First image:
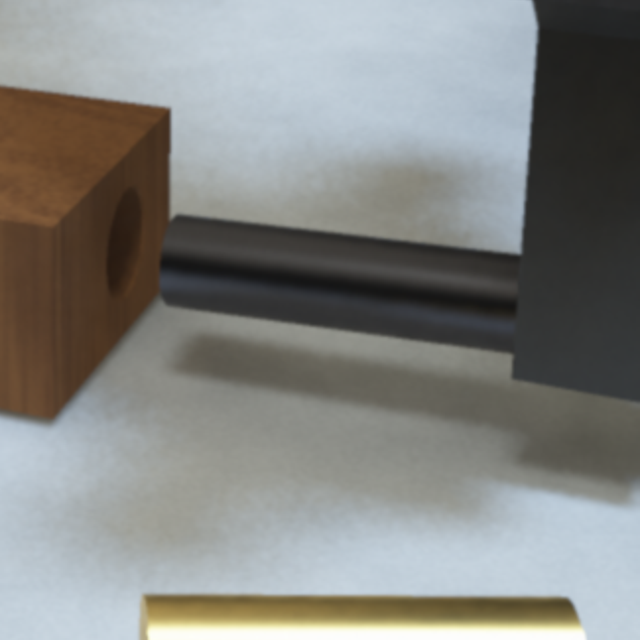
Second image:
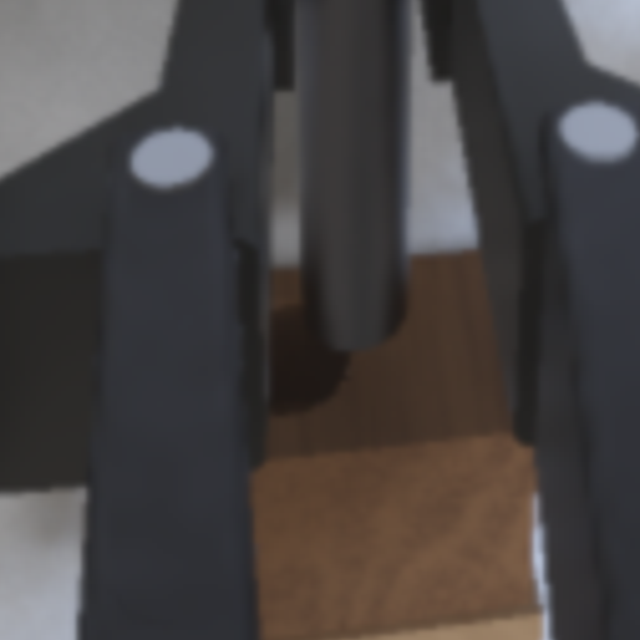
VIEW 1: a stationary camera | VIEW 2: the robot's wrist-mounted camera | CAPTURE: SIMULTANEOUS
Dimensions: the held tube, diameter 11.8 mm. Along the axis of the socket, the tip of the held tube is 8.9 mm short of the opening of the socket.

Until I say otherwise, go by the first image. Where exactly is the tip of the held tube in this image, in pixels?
(174, 260)

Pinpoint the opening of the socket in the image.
(126, 243)

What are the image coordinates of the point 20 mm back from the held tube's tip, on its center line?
(333, 280)

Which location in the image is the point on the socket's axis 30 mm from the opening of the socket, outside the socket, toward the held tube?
(357, 280)

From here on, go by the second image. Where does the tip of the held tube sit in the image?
(355, 304)

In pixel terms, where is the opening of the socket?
(285, 355)

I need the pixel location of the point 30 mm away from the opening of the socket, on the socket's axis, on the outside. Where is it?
(279, 141)

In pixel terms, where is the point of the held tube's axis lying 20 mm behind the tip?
(354, 163)

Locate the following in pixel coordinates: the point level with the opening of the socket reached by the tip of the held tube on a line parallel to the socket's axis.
(355, 365)

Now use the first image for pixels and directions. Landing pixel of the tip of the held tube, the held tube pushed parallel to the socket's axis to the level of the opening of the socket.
(106, 249)

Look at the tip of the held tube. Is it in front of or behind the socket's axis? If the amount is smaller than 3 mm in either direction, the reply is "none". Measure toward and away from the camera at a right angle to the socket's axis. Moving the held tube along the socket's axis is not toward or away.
In front

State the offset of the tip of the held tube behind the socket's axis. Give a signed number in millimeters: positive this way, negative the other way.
-8

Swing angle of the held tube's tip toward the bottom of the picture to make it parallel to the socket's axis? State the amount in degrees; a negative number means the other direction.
-2

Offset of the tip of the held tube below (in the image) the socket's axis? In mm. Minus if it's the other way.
+1

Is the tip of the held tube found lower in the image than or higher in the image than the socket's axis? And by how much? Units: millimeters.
Lower, 1 mm

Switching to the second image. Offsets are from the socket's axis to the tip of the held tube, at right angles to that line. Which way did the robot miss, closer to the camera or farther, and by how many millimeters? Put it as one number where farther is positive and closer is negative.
-2 mm

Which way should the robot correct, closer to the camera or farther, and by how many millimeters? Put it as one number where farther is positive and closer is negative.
+2 mm
